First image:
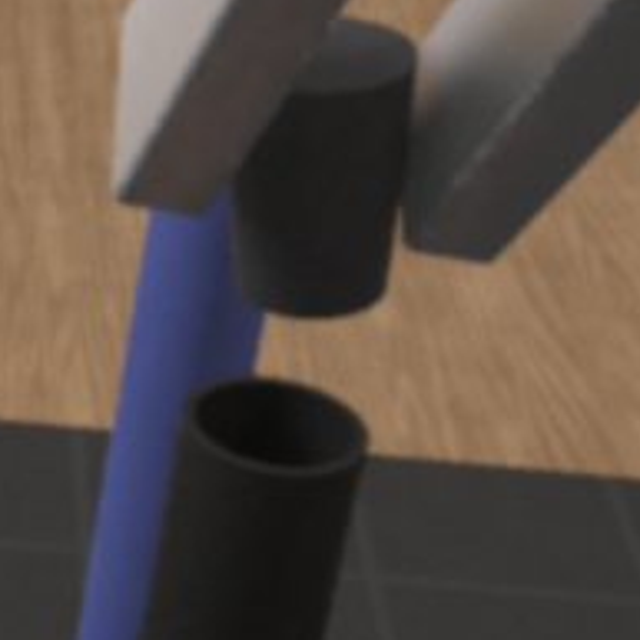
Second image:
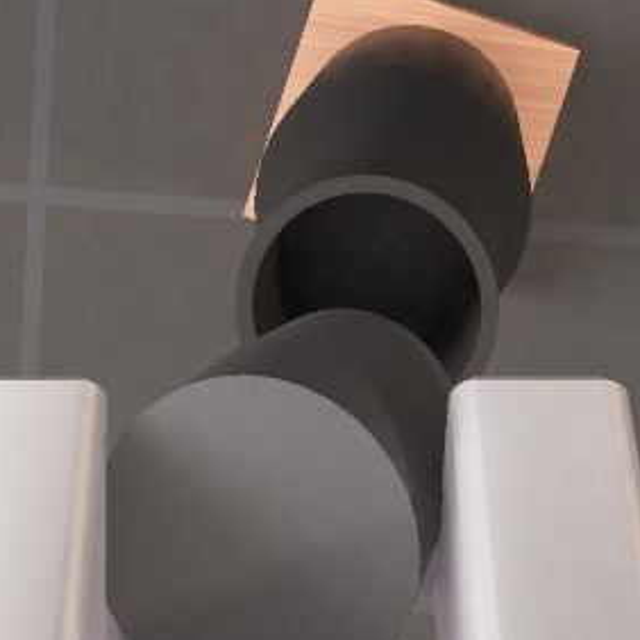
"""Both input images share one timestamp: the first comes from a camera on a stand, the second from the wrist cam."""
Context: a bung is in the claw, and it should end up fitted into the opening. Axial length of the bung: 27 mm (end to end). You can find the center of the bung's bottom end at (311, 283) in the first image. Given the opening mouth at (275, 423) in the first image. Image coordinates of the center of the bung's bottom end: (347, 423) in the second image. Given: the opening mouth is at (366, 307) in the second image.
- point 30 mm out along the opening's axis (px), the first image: (324, 185)
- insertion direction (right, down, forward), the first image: [-0.09, 0.84, 0.54]
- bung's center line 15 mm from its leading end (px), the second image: (298, 485)
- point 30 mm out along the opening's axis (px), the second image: (341, 405)
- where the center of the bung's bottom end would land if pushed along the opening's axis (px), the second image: (363, 354)
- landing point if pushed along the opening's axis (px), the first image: (278, 441)
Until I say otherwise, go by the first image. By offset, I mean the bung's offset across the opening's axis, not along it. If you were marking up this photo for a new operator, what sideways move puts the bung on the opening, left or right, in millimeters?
Left, 0.8 mm
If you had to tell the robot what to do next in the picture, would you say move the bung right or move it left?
I'd say move it left.
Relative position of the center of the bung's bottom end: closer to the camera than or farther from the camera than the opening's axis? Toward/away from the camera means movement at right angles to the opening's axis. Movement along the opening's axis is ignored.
closer
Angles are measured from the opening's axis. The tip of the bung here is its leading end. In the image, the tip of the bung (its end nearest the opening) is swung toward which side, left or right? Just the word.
right
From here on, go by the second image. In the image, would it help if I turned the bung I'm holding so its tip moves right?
No
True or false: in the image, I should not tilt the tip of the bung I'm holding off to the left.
False
